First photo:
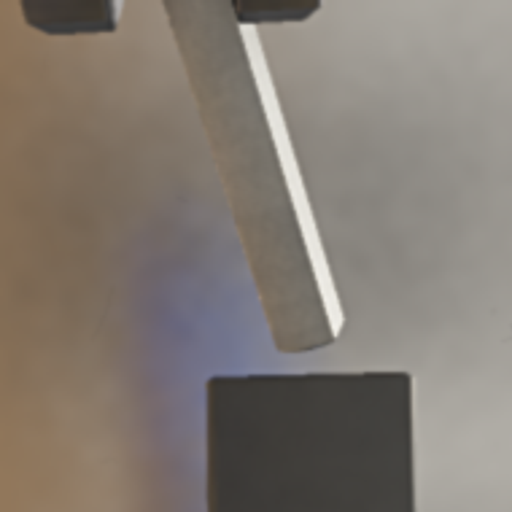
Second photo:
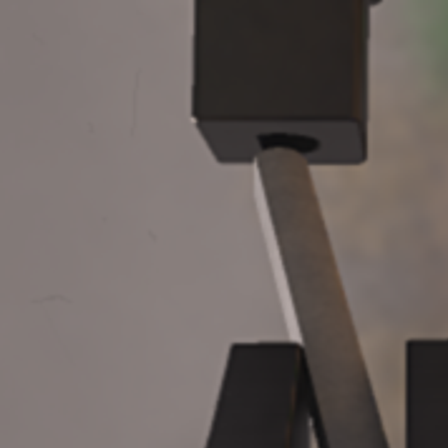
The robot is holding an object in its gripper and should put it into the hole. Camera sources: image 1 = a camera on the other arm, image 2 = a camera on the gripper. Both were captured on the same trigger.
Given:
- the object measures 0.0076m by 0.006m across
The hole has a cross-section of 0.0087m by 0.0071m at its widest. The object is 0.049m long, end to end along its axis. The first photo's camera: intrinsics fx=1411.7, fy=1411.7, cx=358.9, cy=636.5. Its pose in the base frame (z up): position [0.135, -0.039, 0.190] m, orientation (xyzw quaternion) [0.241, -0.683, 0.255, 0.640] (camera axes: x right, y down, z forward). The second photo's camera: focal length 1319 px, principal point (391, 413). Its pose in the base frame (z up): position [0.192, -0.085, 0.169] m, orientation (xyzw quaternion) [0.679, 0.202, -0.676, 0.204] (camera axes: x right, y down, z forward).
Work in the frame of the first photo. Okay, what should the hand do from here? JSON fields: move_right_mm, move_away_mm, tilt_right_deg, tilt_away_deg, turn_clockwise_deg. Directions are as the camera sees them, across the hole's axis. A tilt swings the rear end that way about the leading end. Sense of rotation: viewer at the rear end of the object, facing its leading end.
{"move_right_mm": -0.4, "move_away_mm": 4.2, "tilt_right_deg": 16, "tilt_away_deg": 29, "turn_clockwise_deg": -10}
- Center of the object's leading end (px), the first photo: (317, 338)
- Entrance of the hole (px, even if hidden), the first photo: (314, 396)
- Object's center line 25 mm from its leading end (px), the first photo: (226, 48)
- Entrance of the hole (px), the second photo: (283, 144)
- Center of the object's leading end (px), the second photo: (273, 171)
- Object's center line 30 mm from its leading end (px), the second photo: (331, 390)
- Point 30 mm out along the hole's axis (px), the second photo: (278, 409)
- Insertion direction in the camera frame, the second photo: [0.01, -1.00, 0.07]
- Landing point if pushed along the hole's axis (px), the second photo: (274, 133)
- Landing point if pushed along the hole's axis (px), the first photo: (318, 386)

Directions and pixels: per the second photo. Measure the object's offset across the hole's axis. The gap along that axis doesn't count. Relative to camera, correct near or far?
Far
